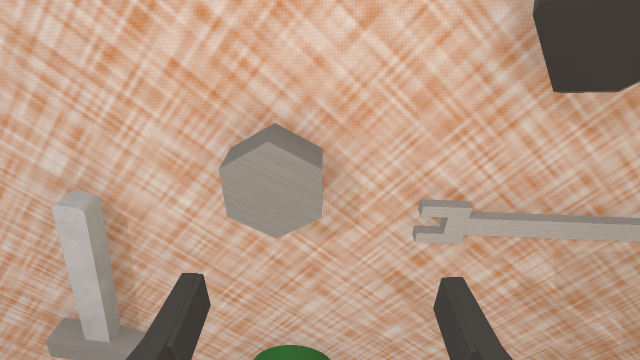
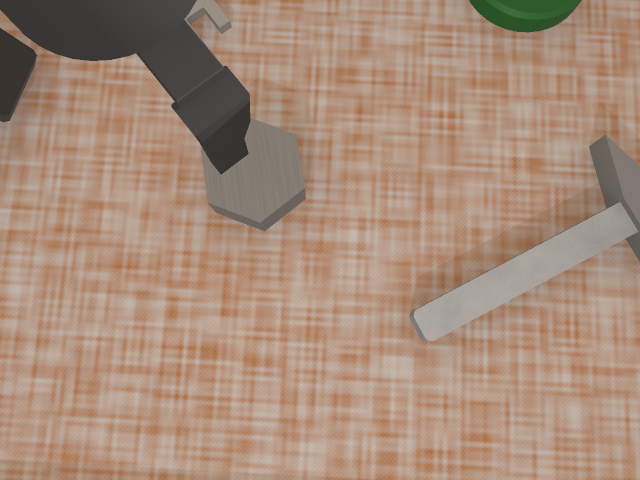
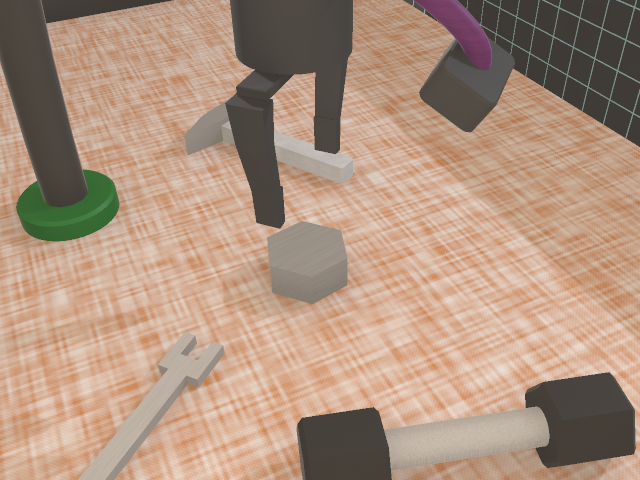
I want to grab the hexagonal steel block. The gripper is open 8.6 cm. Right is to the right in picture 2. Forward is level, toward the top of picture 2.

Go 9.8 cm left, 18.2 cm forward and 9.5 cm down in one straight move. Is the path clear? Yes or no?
Yes
